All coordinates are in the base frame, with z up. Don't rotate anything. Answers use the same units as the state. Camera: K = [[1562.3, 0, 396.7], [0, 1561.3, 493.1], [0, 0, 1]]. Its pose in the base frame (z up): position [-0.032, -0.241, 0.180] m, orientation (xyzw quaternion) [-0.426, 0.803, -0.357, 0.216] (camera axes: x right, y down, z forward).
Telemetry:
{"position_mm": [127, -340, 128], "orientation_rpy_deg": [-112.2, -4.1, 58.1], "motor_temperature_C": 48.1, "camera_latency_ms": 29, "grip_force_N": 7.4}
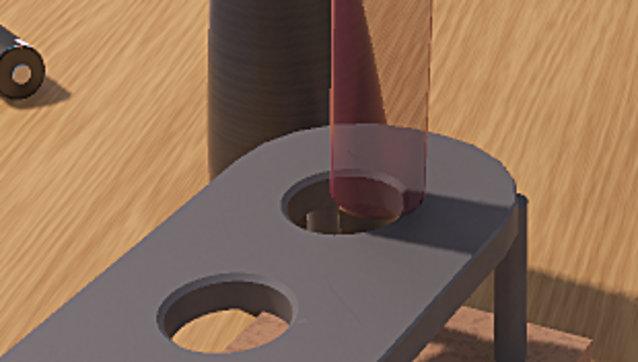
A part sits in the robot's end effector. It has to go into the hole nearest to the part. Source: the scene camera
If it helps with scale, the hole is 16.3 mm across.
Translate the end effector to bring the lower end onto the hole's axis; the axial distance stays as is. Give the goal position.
[132, -338, 128]
